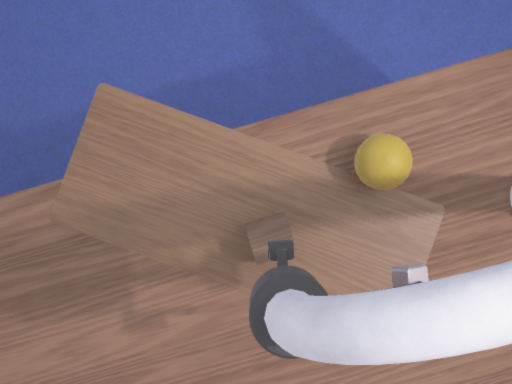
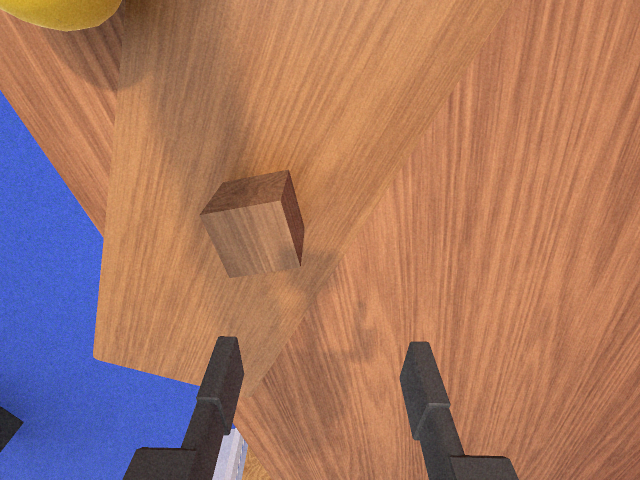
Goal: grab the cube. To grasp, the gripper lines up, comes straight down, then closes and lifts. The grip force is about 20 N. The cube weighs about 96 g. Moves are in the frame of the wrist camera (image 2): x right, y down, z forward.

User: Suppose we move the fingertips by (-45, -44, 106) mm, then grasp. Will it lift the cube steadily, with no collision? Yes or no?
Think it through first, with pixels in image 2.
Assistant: Open fingertips: (219, 246) and (307, 248)
Their height above the table: 34 mm
Way in: clear.
The fingers overlap it by 20 mm from their tips.
Width at the pads: 58 mm
Once gripped, the pads press on it about 5° from head-on.
Weight: about 96 g
Center of mass: (259, 222), 19 mm horizontally from the middle of where it's gripped
The pads can hold that.
Answer: Yes
